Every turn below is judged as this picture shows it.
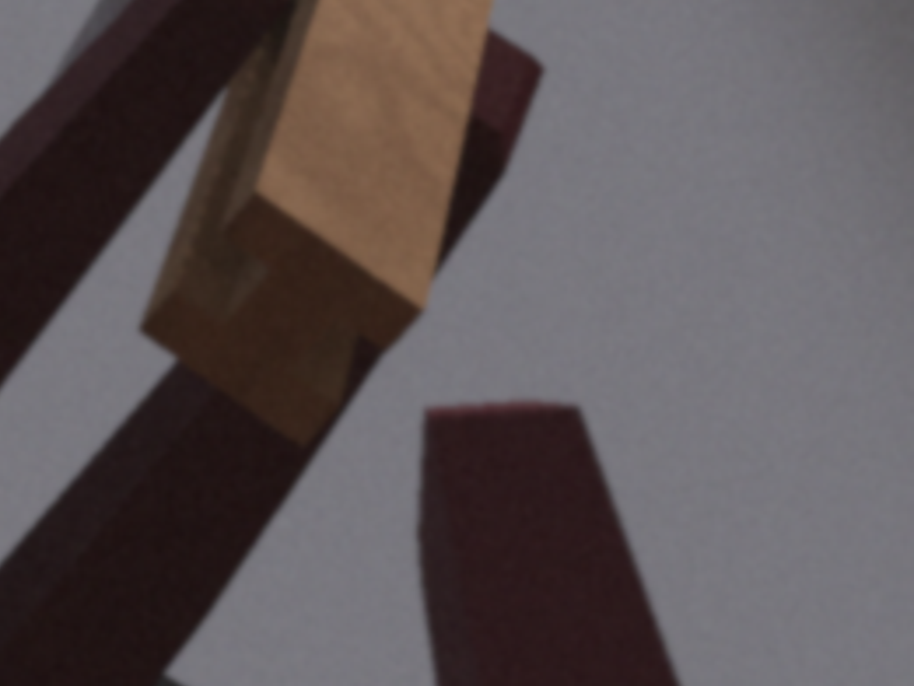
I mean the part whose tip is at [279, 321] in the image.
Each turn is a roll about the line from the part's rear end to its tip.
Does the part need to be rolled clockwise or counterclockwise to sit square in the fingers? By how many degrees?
counterclockwise, 4°

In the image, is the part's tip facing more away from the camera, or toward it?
toward
